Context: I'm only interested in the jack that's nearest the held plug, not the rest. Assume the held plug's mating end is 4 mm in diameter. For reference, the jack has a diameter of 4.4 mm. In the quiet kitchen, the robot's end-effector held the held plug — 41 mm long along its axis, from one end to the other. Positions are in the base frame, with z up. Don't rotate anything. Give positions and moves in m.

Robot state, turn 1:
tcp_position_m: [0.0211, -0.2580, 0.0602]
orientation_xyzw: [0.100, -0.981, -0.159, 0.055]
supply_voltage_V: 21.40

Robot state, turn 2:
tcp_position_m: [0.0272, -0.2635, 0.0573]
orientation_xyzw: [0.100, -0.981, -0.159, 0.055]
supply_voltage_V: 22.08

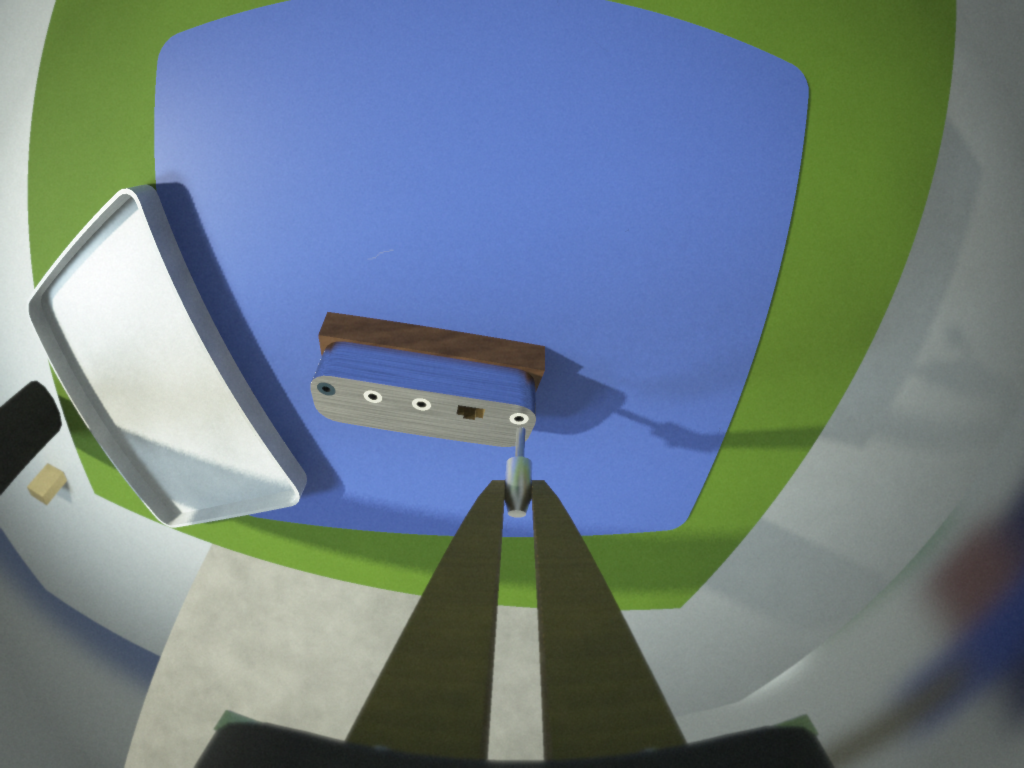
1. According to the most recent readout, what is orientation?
[0.100, -0.981, -0.159, 0.055]
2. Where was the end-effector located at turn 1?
[0.0211, -0.2580, 0.0602]
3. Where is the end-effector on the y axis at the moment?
-0.2635
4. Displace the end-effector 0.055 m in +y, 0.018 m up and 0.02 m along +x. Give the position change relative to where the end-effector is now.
[0.0200, 0.0550, 0.0180]
